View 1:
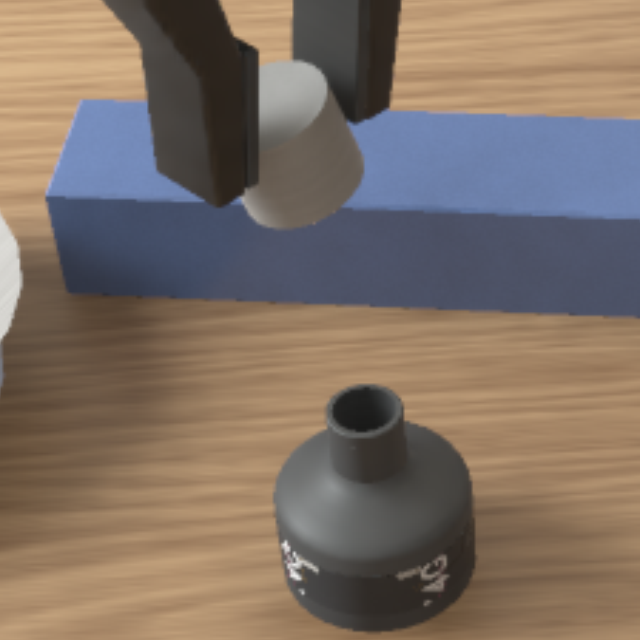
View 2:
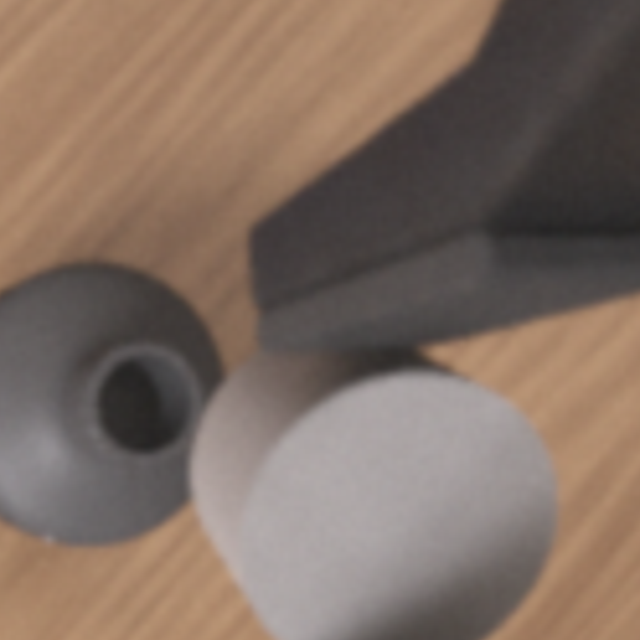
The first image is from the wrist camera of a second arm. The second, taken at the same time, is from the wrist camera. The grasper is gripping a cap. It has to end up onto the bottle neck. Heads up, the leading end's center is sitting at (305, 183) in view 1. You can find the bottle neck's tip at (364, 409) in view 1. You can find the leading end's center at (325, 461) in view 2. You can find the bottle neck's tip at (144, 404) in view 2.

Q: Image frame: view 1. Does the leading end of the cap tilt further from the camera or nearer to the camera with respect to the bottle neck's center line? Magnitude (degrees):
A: 3 degrees further

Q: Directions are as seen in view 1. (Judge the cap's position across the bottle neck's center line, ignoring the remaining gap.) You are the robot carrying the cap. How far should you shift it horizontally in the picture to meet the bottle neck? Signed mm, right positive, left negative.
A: +5 mm

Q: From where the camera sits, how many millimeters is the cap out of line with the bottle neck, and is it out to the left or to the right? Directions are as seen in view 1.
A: 5 mm, to the left
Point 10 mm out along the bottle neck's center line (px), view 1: (358, 360)
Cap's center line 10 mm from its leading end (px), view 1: (277, 130)
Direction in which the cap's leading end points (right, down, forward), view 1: [0.29, 0.58, 0.76]
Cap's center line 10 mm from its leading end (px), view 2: (374, 509)
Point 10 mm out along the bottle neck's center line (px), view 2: (179, 402)
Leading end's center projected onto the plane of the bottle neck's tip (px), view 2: (121, 448)
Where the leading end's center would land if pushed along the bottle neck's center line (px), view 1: (333, 417)
